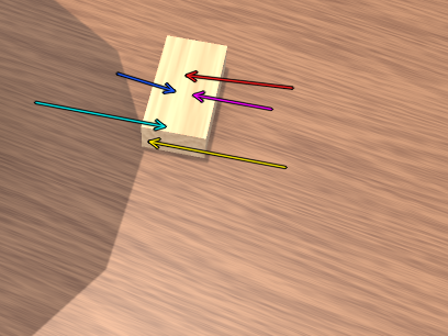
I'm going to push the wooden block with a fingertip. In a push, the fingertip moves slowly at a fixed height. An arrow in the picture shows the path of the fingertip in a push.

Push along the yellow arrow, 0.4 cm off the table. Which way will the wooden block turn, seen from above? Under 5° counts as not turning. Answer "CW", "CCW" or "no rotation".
CW
